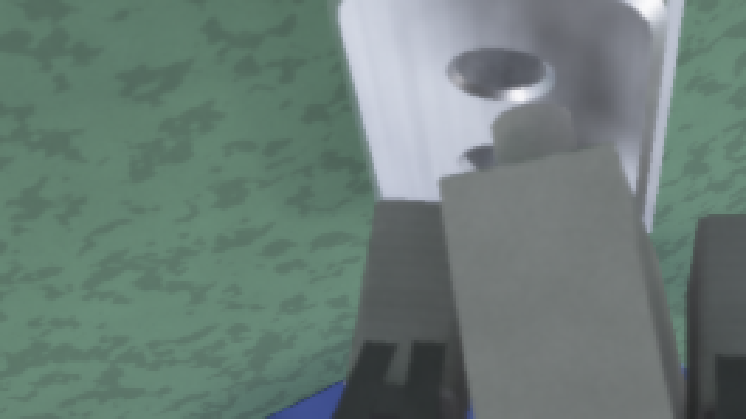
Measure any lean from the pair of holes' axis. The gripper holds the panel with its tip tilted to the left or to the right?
The tip is tilted to the left.

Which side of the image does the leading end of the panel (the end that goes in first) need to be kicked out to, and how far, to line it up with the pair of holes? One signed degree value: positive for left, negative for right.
-13°

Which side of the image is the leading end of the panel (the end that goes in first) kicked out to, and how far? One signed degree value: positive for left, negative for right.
13°

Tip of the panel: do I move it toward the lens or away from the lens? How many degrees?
Away from the lens, 5°

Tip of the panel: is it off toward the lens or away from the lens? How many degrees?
Toward the lens, 5°

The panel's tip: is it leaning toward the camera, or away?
toward

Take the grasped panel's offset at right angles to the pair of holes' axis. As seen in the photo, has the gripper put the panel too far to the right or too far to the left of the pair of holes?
It has put it too far to the right.

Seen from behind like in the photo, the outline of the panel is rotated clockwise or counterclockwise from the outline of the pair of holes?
counterclockwise

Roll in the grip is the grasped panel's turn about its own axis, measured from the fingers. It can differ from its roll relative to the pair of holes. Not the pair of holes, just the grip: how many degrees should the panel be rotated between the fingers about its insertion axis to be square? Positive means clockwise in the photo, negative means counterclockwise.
9°

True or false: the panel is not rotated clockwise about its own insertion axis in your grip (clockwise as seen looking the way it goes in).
True

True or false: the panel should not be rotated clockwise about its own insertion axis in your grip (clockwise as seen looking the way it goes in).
False
